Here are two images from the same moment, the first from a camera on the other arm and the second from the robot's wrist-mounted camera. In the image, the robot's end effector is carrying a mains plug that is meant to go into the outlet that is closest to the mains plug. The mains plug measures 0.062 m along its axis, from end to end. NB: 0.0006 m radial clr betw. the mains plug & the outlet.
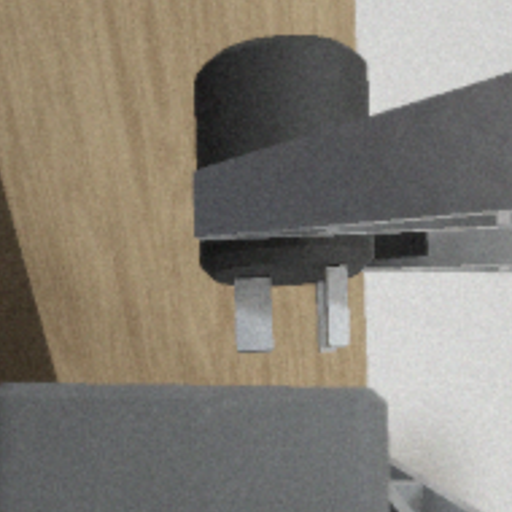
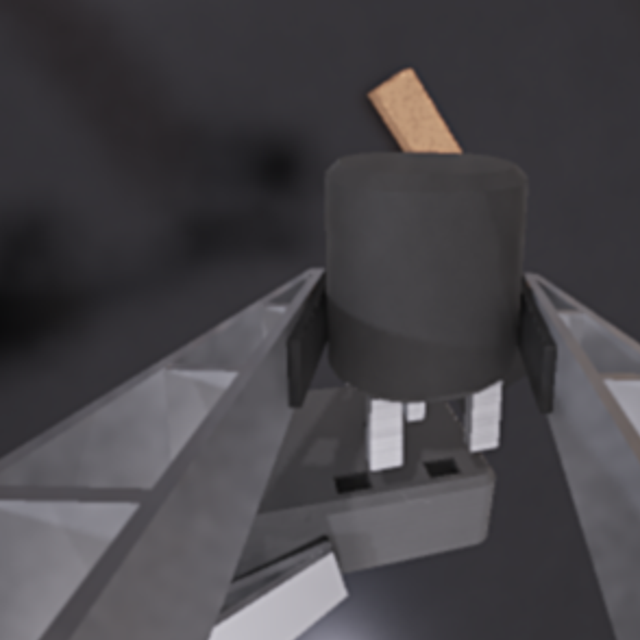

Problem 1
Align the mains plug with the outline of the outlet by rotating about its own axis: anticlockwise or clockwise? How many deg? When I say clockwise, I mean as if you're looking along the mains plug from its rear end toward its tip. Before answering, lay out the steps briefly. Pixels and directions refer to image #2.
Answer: Across its tip, its midline runs from [359, 440] to [476, 419]
Matched to the outlet, that would run from [360, 441] to [475, 418]
So it's rolled about 2° clockwise
=> anticlockwise, 2°
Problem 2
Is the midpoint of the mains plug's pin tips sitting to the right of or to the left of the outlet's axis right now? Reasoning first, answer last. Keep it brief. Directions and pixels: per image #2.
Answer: Tip at [420, 429], outlet at [387, 449]
Gap along the axis ≈ 12.0 mm
Pushed straight in, it lands at [415, 473]
Its miss has a component of 30.4 px to the right
Scale that way ≈ 4.13 px/mm
Offset = 30.4 / 4.13 = 7.4 mm
=> right
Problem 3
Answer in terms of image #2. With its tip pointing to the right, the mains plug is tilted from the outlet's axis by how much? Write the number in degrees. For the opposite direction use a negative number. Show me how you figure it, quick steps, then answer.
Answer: Tip at [420, 429]
50 mm back along its center line: [425, 218]
If it were straight, that would be at [443, 221]
The difference has a component of 18.1 px to the left
At about 4.77 px/mm, that's 18.1 / 4.77 = 3.8 mm
Its rear end leans asin(3.8 / 50) = 4° that way, so its tip points to the right
=> +4
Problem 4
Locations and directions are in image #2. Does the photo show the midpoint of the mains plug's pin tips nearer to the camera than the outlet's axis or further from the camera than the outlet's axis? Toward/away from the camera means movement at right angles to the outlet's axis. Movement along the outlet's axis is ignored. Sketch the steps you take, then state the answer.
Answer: Image #2: tip at [420, 429], outlet at [387, 449]
Image #1: tip at [288, 351], outlet at [242, 404]
Let g be the gap along the axis, d the offset away from image #2's camera, and s the offset to the right in image #2
s ≈ 7.4 mm
In image #2 it looks 4.8 mm out along the axis: 0.81 g + 0.59 d - 0.02 s = 4.8
In image #1 it looks 10.0 mm across the axis (right is positive): -0.94 d + 0.35 s = 10.0
Solving: g = 11.9 mm, d = -7.9 mm
=> nearer
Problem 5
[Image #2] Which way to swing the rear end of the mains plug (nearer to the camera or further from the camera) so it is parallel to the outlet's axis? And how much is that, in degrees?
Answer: nearer, 1°
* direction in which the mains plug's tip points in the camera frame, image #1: [0.03, 1.00, -0.02]
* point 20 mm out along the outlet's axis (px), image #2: [394, 377]
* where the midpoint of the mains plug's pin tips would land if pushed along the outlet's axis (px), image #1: [288, 405]
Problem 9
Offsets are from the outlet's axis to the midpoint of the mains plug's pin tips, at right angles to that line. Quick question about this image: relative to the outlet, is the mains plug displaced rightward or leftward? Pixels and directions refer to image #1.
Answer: It's displaced rightward.
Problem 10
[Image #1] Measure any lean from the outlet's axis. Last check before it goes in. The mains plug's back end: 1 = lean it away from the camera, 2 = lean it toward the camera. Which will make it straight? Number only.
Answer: 1
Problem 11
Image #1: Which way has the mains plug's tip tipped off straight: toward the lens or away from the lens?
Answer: Away from the lens, by 4°.
